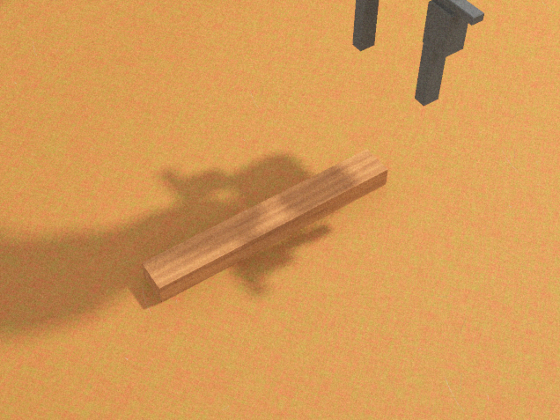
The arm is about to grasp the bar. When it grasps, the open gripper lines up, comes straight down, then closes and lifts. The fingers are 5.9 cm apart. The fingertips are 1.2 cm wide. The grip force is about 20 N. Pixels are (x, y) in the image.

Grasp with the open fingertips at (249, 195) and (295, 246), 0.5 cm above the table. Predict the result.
It's held firmly, and lifts cleanly.
